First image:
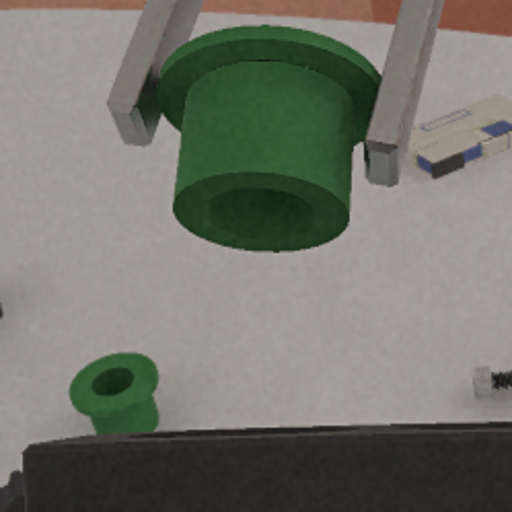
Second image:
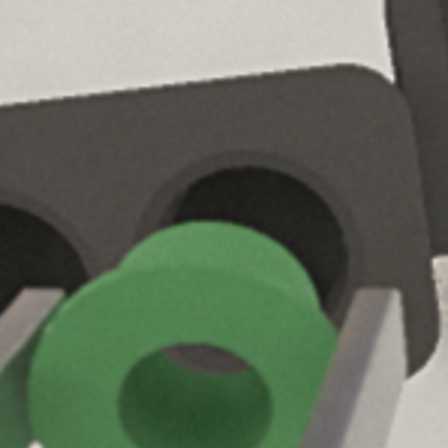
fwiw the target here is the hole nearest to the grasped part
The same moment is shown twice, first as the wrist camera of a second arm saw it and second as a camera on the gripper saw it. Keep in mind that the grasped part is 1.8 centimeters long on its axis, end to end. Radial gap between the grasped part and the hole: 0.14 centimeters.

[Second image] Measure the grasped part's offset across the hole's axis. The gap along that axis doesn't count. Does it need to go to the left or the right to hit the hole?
right

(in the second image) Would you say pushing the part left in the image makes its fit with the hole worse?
Yes

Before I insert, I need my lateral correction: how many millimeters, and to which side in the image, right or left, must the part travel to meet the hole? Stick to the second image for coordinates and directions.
2 mm, right

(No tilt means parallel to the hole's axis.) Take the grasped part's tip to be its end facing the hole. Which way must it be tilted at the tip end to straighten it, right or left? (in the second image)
left

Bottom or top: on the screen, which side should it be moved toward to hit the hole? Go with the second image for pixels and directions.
top

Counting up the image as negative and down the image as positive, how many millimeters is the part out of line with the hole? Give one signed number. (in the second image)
+2 mm

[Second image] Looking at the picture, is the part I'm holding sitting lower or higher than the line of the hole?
lower

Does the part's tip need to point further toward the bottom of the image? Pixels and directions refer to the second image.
Yes

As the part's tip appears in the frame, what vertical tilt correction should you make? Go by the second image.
Tip tilted down
